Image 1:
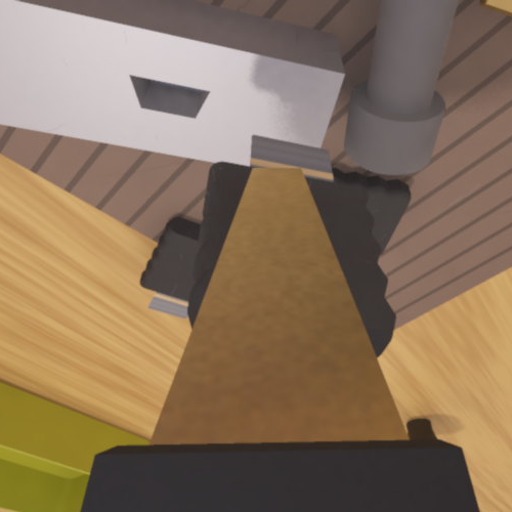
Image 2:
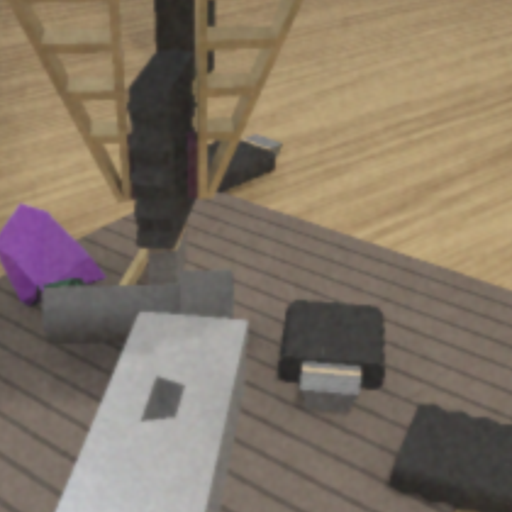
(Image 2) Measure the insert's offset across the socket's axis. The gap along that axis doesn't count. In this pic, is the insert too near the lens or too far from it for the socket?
Too far

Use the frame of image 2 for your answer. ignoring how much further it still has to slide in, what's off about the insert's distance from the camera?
it's too far

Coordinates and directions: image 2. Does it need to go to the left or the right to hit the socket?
left
